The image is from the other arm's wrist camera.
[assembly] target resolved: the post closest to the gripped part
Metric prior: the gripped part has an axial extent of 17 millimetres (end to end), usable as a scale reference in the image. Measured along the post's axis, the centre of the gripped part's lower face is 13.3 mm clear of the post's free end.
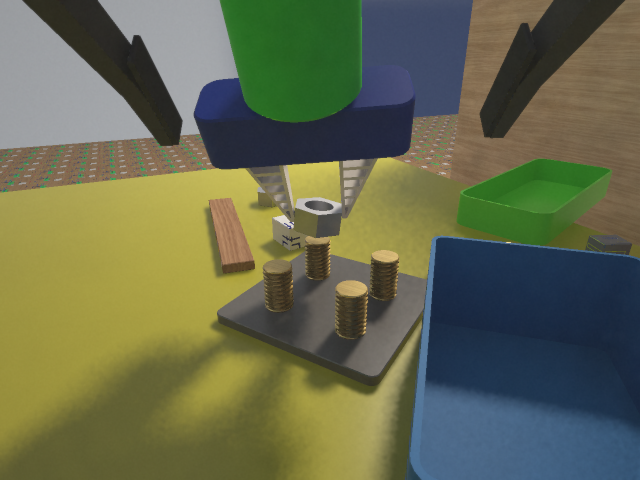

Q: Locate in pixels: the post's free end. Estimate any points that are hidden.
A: (317, 239)

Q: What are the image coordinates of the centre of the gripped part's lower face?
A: (316, 227)

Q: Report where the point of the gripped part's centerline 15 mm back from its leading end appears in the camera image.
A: (318, 208)

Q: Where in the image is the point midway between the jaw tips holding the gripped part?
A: (318, 216)

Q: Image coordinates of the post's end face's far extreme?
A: (317, 234)

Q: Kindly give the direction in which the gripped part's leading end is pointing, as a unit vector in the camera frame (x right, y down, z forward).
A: [-0.11, 0.90, 0.41]

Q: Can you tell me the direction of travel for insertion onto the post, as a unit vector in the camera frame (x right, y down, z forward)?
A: [0.00, 0.91, 0.41]

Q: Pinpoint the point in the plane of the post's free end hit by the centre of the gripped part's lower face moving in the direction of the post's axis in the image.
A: (316, 244)

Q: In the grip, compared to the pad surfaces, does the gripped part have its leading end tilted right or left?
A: Left

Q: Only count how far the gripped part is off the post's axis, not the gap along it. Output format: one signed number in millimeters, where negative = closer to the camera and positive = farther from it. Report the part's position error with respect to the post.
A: -10

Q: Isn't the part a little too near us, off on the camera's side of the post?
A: Yes

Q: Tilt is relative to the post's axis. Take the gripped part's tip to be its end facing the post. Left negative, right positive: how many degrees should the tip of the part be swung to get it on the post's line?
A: 6°

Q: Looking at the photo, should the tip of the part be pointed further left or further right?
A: It should be pointed further right.
